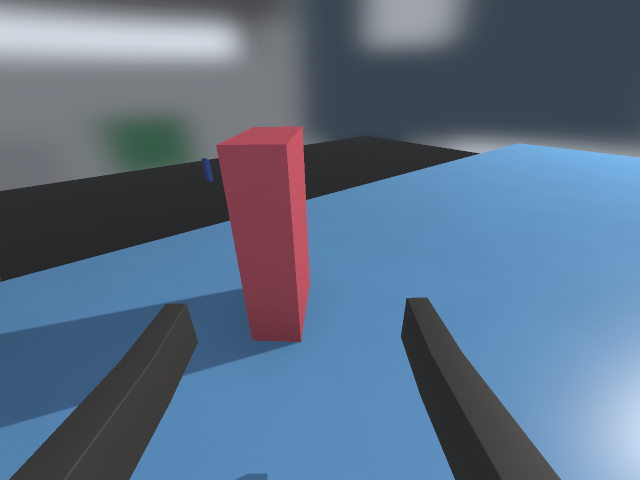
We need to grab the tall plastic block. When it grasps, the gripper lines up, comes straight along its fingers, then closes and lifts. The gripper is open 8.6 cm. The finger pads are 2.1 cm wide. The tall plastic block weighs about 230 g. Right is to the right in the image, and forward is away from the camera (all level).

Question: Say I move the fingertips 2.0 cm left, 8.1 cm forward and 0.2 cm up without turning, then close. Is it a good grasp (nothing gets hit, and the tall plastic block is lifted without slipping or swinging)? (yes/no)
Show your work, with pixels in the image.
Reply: Open fingertips: [209, 232] and [341, 228]
Their height above the table: 6.4 cm
Way in: clear.
The fingers overlap it by 3.5 cm from their tips.
Width at the pads: 3.3 cm
Once gripped, the pads press on it head-on.
Weight: about 230 g
Center of mass: [276, 234]
The pads can hold that.
Answer: yes

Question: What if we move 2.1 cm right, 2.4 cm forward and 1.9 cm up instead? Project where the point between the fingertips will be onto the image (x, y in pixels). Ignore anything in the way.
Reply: [346, 249]
